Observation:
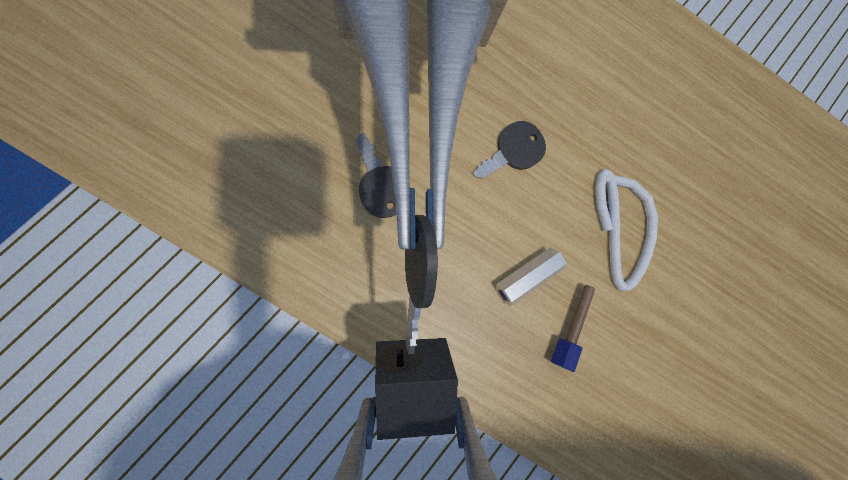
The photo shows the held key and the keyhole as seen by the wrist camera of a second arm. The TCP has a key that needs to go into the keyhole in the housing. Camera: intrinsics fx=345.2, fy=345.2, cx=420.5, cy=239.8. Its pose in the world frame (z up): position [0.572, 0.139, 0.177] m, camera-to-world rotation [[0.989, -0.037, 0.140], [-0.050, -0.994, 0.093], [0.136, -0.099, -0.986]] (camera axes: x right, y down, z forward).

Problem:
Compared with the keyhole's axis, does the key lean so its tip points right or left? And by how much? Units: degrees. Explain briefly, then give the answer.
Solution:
Tip at (410,351)
30 mm back along its center line: (418,269)
If it were straight, that would be at (410,267)
The difference has a component of 7.8 px right
At about 3.37 px/mm, that's 7.8 / 3.37 = 2.3 mm
Its back end leans asin(2.3 / 30) = 4° that way, so its tip points left
Answer: left, 4°
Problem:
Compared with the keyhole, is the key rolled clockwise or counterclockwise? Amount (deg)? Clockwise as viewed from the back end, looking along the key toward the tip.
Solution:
counterclockwise, 8°
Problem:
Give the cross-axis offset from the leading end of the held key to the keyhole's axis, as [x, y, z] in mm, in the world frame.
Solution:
[-3.4, 0.2, -0.4]
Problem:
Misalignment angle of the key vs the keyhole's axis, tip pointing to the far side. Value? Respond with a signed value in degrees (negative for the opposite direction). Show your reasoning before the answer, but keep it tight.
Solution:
If it were straight, the key would be seen about 52° from end-on
It's seen about 50° from end-on
Its back end leans 52 - 50 = 2° to the near side, so its tip points to the far side
Answer: +2
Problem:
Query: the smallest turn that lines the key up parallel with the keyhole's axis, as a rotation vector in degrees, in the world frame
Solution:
[-2, -2, 4]
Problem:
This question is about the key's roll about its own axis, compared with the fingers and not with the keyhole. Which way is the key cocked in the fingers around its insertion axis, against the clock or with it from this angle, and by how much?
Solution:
Against the clock, 8°
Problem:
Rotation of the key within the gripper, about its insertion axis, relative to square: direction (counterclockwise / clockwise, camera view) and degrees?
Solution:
counterclockwise, 8°
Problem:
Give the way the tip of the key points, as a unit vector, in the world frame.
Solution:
[-0.07, -0.88, -0.47]
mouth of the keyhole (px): (399,357)
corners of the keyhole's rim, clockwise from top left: (395,349), (402,349), (404,366), (396,367)
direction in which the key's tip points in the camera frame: [-0.09, 0.93, 0.37]
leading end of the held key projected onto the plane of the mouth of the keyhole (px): (410,357)
